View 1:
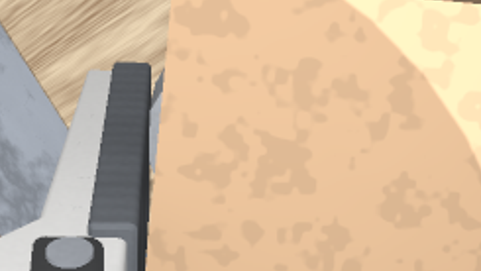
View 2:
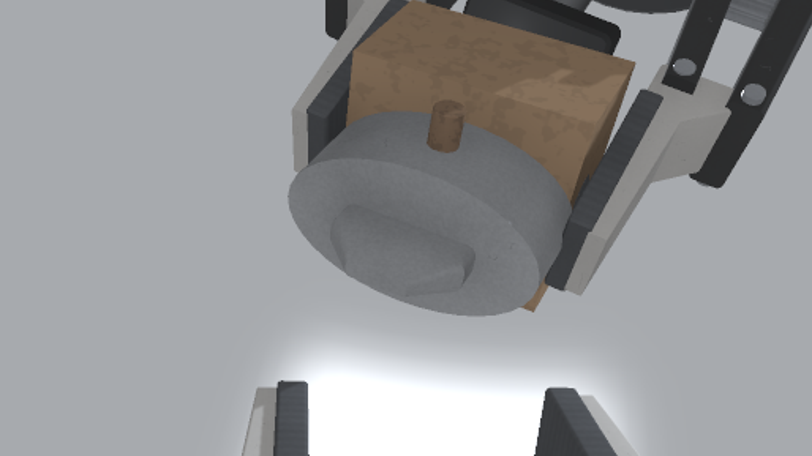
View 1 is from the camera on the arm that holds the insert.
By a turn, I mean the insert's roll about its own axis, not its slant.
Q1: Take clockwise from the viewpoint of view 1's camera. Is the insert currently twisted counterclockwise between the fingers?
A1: no
